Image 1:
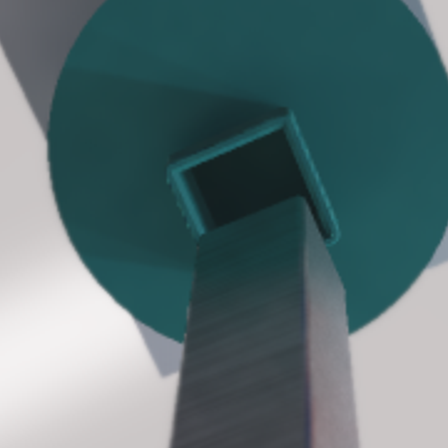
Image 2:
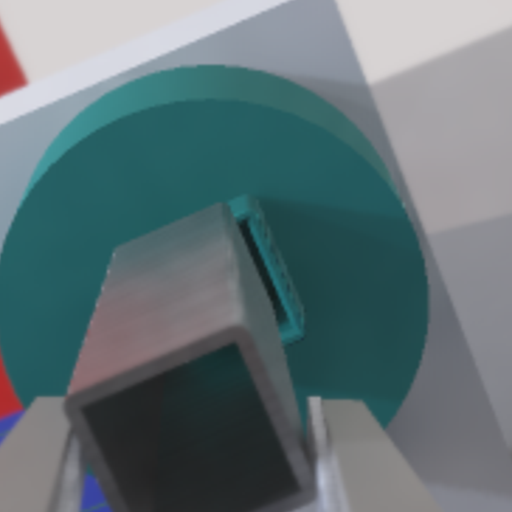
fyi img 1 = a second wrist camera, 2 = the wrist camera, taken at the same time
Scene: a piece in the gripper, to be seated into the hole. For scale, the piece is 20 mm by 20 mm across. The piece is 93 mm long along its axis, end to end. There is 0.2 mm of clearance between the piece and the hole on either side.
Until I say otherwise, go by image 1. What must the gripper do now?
Tilt the piece's tail end 8° toward the top of the picture, pivoting on its tip. Move the piece 3 mm left and 8 mm toward the top of the picture. Then slide it straight in.
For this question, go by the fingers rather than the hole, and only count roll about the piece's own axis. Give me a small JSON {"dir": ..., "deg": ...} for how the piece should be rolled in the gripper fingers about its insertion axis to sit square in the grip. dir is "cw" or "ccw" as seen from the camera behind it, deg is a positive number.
{"dir": "cw", "deg": 24}
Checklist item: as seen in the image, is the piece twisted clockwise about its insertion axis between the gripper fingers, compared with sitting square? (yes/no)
No
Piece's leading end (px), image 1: (271, 265)
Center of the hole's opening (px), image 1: (252, 204)
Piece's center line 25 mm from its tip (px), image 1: (270, 326)
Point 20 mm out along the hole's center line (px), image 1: (251, 228)
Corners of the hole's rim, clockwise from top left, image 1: (177, 173), (282, 128), (326, 233), (224, 276)
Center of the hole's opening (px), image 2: (214, 300)
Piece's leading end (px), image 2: (193, 282)
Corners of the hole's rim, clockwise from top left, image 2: (134, 270), (247, 224), (293, 330), (183, 374)
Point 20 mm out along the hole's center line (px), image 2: (215, 342)
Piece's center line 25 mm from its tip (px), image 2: (193, 313)
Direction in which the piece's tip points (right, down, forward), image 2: [-0.03, -0.26, 0.97]
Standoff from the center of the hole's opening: 14 mm
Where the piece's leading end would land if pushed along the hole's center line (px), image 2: (194, 255)
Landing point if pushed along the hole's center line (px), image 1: (271, 247)
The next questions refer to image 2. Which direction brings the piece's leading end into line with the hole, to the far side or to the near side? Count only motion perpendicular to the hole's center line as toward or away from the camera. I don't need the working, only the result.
Far side
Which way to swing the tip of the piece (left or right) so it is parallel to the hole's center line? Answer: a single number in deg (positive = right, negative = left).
0
